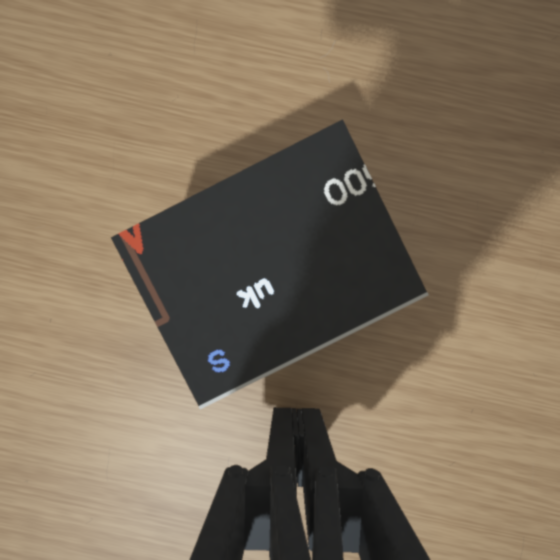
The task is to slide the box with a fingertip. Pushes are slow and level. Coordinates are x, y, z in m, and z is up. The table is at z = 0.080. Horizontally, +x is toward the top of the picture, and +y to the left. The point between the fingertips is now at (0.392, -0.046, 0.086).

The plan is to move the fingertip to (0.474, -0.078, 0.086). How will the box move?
It slides, and turns counterclockwise by about 25° (seen from above).

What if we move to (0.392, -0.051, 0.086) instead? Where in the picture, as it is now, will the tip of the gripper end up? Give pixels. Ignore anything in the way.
(306, 431)
